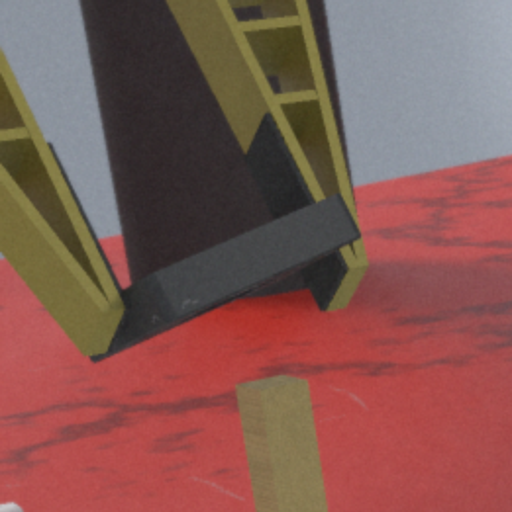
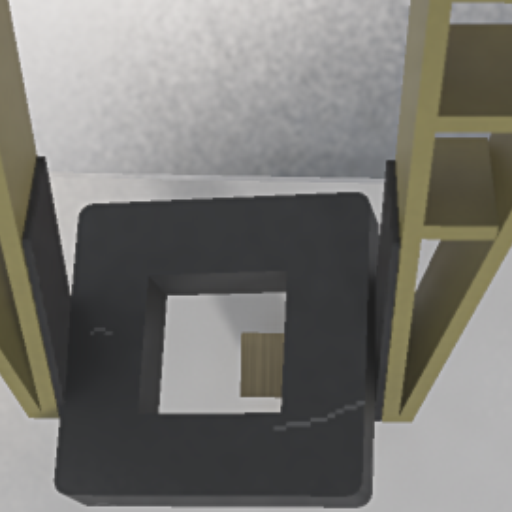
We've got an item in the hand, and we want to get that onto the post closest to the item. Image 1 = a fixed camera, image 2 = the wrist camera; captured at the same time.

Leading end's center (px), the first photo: (226, 301)
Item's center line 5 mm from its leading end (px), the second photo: (215, 345)
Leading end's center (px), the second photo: (229, 360)
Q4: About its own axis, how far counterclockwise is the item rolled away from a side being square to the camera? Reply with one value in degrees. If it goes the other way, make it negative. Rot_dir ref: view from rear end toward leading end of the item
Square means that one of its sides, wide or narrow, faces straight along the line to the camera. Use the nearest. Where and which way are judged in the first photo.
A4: 25
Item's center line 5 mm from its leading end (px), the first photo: (207, 265)
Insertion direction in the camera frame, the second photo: [0.01, 0.00, 1.00]
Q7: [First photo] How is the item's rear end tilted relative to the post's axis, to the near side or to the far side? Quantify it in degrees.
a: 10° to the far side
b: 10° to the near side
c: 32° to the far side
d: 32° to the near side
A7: a
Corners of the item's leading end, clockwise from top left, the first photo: (89, 366), (169, 323), (366, 235), (277, 281)
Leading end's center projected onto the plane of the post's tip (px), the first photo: (240, 388)
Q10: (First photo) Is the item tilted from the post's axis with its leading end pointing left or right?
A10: Right
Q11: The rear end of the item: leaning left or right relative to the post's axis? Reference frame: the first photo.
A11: Left
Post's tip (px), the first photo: (271, 382)
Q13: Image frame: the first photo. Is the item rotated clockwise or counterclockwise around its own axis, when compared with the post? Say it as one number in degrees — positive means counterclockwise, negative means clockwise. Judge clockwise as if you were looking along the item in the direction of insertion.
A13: 1
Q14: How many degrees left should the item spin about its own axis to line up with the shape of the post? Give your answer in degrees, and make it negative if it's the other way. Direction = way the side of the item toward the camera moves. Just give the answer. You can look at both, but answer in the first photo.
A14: 1
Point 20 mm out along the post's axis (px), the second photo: (268, 368)
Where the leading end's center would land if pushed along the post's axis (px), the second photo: (234, 359)
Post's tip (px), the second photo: (273, 365)
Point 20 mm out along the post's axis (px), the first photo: (246, 226)
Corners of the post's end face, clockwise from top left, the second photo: (241, 332), (306, 333), (304, 398), (240, 396)
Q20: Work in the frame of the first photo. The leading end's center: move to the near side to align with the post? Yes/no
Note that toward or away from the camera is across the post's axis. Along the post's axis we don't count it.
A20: No
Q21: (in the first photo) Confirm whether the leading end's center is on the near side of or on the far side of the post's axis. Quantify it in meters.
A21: 0.001 m to the near side
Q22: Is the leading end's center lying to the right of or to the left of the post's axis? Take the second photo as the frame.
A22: Left
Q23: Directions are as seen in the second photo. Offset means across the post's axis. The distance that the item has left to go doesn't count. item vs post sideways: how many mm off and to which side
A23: 4 mm, left
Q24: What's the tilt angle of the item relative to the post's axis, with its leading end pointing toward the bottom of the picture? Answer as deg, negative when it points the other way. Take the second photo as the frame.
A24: 16
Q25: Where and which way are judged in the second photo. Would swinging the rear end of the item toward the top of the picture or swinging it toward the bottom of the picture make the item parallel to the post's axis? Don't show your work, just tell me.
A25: Down
